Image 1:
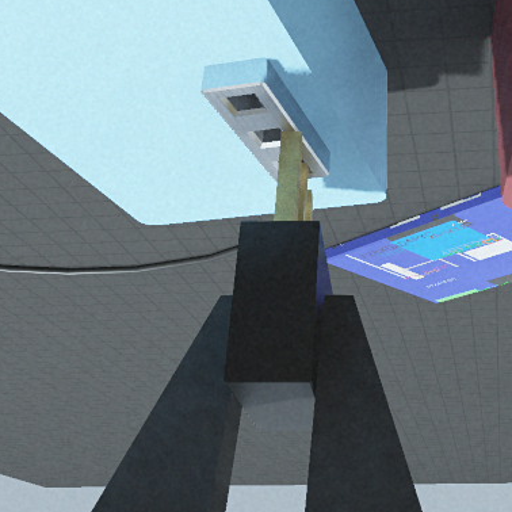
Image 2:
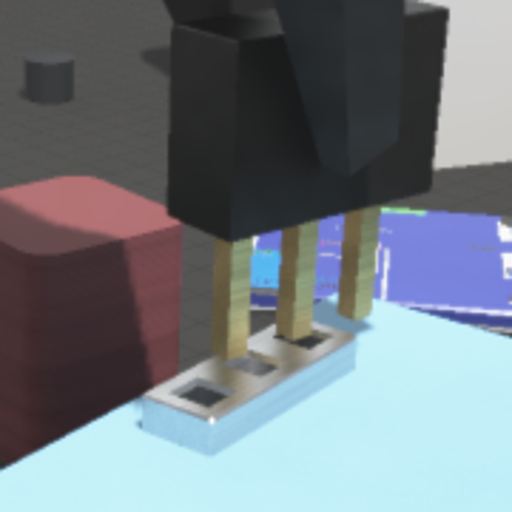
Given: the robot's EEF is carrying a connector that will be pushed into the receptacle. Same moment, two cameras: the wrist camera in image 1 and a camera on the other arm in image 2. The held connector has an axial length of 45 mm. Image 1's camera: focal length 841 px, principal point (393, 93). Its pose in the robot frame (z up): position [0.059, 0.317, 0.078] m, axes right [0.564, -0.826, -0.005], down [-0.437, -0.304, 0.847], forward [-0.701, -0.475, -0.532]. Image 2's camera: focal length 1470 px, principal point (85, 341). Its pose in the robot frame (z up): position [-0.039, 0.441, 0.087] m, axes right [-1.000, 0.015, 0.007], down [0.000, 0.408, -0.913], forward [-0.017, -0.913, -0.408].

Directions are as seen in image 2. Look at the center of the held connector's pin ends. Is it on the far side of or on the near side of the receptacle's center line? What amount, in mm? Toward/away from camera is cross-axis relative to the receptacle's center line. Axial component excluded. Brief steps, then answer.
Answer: Image 2: tip at (293, 333), receptacle at (254, 363)
Image 1: tip at (298, 166), receptacle at (270, 138)
Let g be the gap along the axis, d the offset away from image 2's camera, and s the offset to the right in image 2
s ≈ 5.0 mm
In image 2 it looks 4.6 mm out along the axis: 0.91 g + 0.42 d - 0.01 s = 4.6
In image 1 it looks 6.0 mm across the axis (right is positive): 0.83 d - 0.56 s = 6.0
Solving: g = 0.2 mm, d = 10.6 mm
Answer: far side, 10.6 mm
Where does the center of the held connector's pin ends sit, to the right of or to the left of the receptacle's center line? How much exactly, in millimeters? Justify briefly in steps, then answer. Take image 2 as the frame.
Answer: Tip at (293, 333), receptacle at (254, 363)
Gap along the axis ≈ 0.2 mm
Pushed straight in, it lands at (293, 334)
Its miss has a component of 36.3 px right
Scale that way ≈ 7.22 px/mm
Offset = 36.3 / 7.22 = 5.0 mm
Answer: right, 5.0 mm
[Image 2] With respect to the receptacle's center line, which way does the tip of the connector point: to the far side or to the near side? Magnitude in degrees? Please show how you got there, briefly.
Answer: If it were straight, the connector would be seen about 67° from end-on
It's seen about 67° from end-on
Its rear end leans 67 - 67 = 0°
Answer: 0°
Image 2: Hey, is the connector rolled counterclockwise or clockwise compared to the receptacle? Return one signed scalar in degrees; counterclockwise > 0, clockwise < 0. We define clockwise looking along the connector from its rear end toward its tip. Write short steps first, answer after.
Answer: Across its tip, its midline runs from (218, 356) to (362, 311)
Matched to the receptacle, that would run from (237, 364) to (344, 305)
So it's rolled about 14° clockwise
Answer: -14
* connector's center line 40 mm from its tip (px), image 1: (283, 376)
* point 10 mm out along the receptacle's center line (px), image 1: (265, 187)
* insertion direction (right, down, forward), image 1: [0.01, -0.85, 0.53]
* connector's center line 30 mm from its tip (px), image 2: (306, 128)
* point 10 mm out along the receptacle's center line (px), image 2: (258, 295)
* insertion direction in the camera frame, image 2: [-0.01, 0.91, 0.41]
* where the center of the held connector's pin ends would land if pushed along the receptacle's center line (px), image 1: (298, 165)
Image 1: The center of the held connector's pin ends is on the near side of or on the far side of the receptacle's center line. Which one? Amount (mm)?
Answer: far side, 10.2 mm
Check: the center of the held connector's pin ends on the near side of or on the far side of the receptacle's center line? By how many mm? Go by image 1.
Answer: far side, 10.2 mm
